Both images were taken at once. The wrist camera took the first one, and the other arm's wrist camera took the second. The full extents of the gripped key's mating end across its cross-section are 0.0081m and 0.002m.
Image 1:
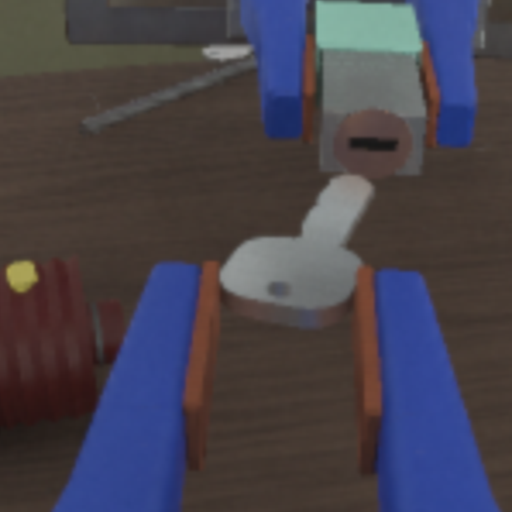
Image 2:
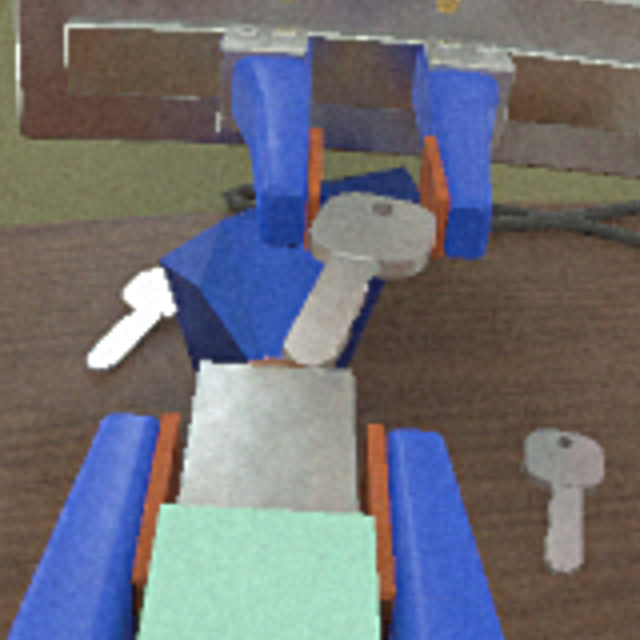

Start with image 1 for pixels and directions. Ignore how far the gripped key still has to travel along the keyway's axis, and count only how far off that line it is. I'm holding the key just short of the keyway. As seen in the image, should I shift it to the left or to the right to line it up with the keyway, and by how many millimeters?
To the right, 3.8 mm

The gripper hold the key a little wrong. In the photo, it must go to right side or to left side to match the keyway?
Right side

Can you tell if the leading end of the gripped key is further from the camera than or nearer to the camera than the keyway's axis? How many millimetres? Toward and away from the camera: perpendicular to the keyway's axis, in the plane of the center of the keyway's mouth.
0.8 mm further

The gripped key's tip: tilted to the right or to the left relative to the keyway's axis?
Right

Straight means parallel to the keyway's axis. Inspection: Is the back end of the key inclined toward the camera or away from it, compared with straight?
The back end is inclined 9° toward the camera.
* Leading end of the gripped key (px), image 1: (353, 180)
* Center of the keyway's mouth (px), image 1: (373, 144)
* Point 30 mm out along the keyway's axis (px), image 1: (382, 239)
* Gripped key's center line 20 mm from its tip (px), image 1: (321, 231)
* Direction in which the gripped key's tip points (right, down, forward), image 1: [0.24, -0.50, 0.83]
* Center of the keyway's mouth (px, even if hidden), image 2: (274, 407)
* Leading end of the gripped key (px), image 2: (305, 370)
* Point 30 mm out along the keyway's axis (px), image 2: (282, 288)
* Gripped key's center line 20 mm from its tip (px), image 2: (346, 287)
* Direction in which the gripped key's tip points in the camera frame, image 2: [-0.28, 0.68, -0.68]
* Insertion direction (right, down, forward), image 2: [0.00, 0.63, -0.77]
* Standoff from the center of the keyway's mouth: 10.6 mm
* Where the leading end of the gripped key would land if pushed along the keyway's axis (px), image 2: (304, 418)
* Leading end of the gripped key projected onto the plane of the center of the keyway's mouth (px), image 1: (351, 150)

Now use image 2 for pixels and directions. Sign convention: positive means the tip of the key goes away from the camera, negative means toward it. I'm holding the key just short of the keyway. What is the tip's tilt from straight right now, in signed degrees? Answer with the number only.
6

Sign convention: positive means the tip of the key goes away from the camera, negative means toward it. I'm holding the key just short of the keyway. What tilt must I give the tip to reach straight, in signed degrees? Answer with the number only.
-6
